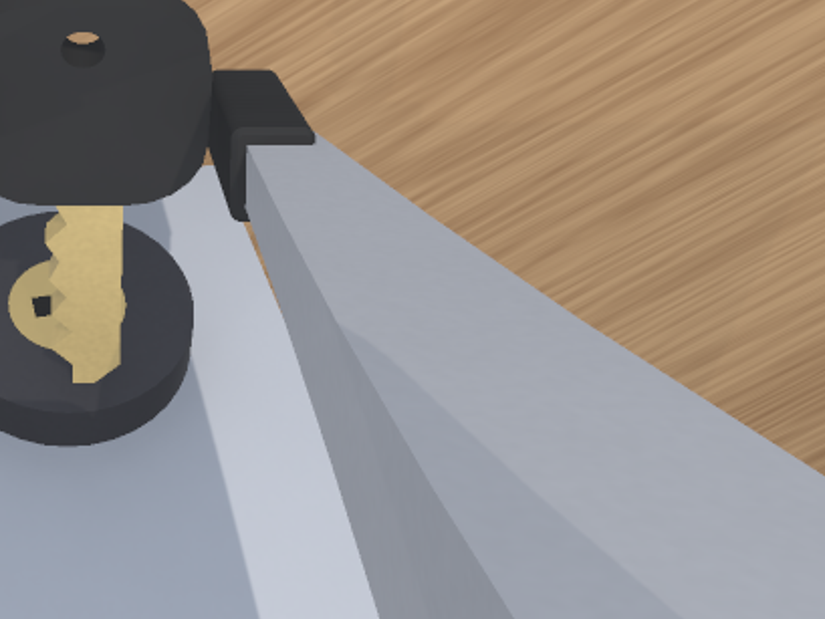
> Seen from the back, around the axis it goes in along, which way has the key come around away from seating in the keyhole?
Clockwise
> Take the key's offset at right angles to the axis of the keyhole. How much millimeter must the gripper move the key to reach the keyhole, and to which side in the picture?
2.2 mm to the left
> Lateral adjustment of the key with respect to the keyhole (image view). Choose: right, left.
Left
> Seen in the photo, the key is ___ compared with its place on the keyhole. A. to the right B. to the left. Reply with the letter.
A
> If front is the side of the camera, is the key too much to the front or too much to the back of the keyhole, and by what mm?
Too much to the front, 9.8 mm.
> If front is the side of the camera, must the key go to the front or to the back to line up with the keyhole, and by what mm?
To the back, 9.8 mm.
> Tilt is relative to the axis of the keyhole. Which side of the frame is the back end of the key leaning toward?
Left
